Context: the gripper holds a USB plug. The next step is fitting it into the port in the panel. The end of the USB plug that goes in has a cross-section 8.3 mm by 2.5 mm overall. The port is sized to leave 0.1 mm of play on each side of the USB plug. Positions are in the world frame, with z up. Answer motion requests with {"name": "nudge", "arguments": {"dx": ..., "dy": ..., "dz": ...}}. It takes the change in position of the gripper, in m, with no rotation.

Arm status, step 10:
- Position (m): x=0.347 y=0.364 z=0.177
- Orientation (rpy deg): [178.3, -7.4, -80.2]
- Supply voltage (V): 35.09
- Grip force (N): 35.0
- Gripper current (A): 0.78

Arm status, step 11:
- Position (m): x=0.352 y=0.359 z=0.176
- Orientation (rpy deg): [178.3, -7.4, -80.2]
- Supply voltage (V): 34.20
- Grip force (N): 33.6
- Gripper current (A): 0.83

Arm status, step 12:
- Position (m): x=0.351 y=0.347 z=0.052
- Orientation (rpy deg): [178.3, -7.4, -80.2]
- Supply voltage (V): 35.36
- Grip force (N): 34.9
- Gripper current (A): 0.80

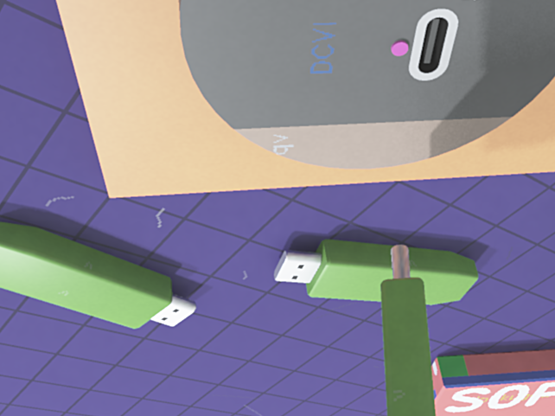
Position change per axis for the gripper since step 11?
x=-0.001 y=-0.012 z=-0.124
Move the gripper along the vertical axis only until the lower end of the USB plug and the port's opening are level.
{"name": "nudge", "arguments": {"dx": 0.000, "dy": 0.000, "dz": -0.009}}
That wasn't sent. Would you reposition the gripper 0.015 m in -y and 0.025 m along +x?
{"name": "nudge", "arguments": {"dx": 0.025, "dy": -0.015, "dz": 0.000}}
